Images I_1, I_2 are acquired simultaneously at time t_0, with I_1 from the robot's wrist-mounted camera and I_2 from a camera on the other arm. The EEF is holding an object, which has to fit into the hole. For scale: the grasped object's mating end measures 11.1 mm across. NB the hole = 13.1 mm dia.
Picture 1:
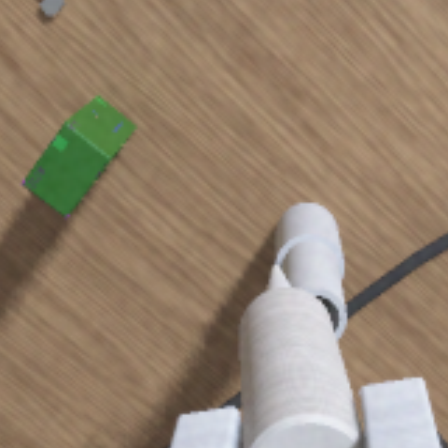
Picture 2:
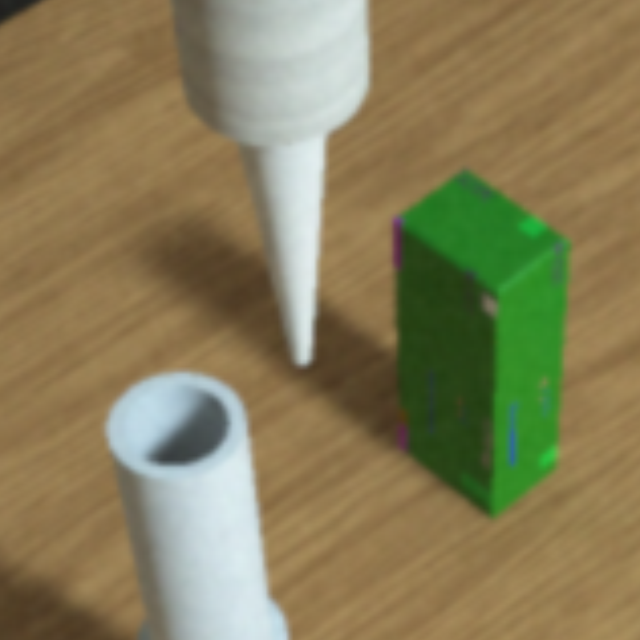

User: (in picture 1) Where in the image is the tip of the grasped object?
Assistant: (275, 269)
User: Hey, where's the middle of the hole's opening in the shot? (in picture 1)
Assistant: (314, 319)
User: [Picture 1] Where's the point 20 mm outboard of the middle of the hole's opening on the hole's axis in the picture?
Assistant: (317, 349)
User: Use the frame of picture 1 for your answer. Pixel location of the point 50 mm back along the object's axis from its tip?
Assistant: (287, 344)
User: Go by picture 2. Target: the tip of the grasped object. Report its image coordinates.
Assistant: (301, 357)
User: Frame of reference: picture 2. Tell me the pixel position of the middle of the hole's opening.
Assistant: (176, 425)
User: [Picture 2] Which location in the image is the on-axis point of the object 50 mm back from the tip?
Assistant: (270, 22)
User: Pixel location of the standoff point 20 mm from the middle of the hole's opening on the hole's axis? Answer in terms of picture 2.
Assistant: (156, 303)
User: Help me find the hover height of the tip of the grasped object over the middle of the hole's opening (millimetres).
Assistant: 2 mm
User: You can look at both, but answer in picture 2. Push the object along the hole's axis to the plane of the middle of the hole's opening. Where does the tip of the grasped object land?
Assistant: (302, 370)
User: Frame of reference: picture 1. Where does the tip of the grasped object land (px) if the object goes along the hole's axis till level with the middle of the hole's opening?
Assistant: (275, 266)
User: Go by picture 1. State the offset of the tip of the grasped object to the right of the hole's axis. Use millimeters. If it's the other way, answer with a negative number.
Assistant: -9
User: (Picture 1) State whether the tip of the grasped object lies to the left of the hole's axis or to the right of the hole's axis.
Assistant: left
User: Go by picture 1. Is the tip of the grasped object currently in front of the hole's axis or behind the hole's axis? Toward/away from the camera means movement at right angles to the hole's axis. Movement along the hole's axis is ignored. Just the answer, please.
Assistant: in front
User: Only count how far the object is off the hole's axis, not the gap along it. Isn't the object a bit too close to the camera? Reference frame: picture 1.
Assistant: Yes
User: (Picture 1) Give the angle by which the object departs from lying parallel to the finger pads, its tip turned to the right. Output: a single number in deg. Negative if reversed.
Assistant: -5
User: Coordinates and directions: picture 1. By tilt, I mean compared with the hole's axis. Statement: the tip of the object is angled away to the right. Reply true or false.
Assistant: false
